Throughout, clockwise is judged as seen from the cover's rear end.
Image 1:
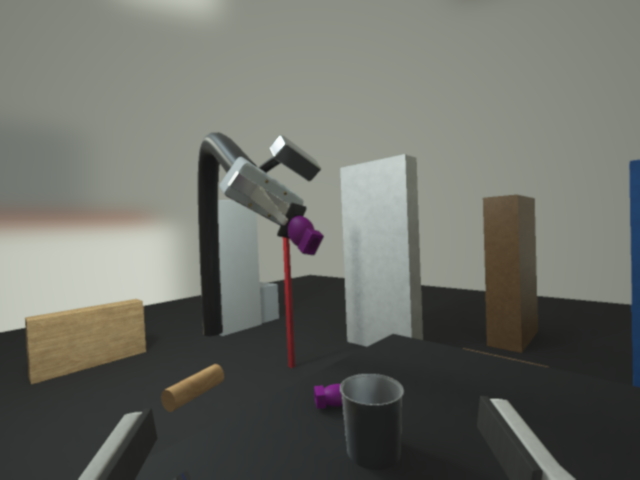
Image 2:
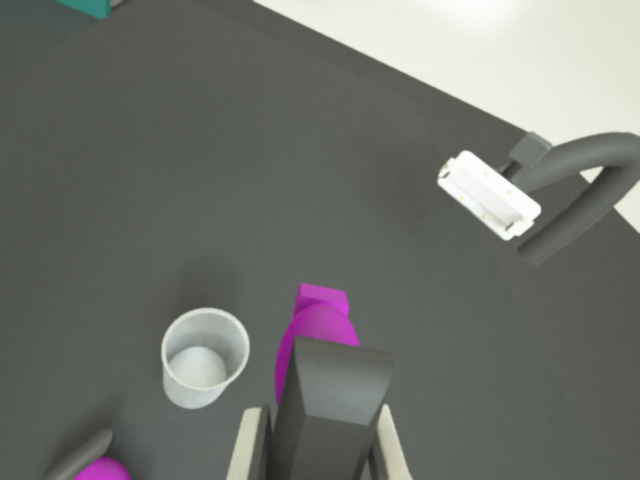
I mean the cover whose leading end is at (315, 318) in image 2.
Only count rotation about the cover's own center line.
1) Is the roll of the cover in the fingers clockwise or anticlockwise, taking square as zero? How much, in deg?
14° clockwise

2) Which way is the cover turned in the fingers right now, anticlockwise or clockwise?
Clockwise

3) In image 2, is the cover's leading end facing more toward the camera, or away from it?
Away
